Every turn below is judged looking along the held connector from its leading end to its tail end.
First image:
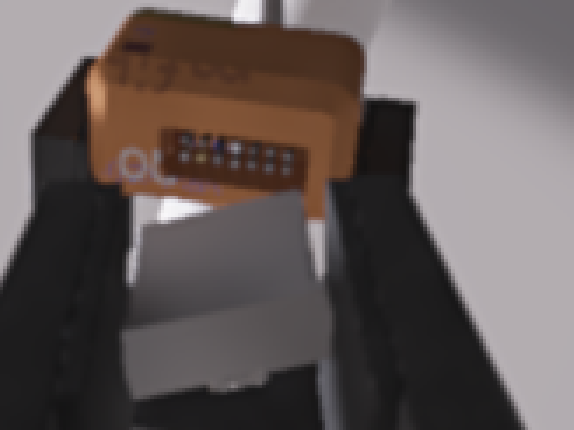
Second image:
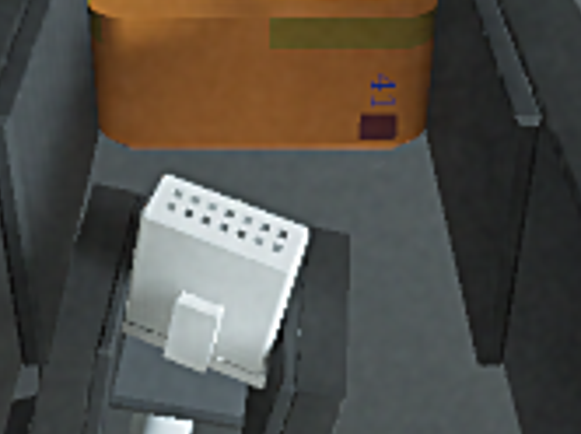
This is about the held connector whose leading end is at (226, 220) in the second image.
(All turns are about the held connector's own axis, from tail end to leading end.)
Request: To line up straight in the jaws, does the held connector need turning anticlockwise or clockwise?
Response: anticlockwise

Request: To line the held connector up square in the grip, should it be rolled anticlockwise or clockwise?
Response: anticlockwise
